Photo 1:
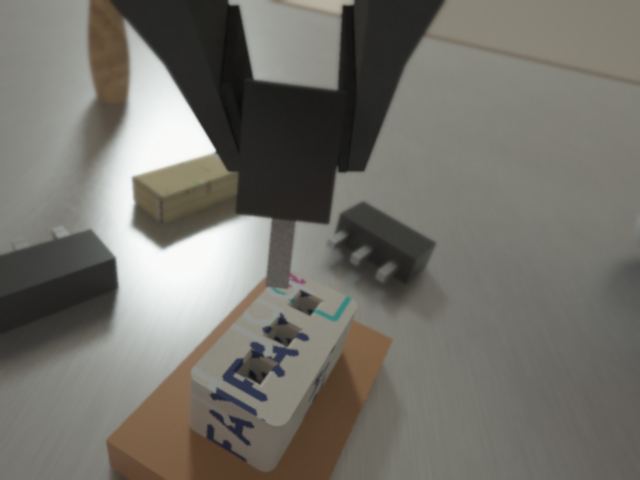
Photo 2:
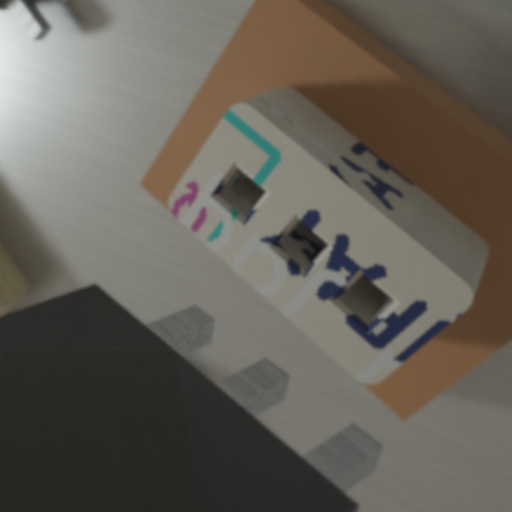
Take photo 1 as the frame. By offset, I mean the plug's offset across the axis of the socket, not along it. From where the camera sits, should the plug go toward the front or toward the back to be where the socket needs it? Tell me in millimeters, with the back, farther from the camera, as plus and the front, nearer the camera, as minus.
+8 mm

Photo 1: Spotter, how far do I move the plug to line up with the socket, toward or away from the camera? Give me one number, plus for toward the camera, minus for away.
-8 mm

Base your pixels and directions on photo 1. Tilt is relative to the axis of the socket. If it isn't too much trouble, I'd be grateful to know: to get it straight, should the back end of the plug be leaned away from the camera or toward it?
Toward

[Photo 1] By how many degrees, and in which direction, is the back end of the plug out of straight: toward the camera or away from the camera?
20°, away from the camera

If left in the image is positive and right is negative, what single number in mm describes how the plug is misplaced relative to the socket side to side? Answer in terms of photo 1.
+3 mm

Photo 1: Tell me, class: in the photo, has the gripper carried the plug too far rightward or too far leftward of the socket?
It has carried it too far leftward.

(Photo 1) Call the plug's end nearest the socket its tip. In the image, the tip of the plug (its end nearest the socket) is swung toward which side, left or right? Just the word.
right

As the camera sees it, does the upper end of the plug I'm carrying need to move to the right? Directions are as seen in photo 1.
Yes

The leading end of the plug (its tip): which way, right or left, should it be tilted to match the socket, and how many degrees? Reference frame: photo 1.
Left, 5°

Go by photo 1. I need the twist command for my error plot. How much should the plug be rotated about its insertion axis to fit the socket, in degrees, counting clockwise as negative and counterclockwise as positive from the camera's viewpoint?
-24°

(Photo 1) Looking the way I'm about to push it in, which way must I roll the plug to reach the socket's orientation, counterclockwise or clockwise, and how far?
Clockwise, 24°.

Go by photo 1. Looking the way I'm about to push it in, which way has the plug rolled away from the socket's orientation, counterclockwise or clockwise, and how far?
Counterclockwise, 24°.
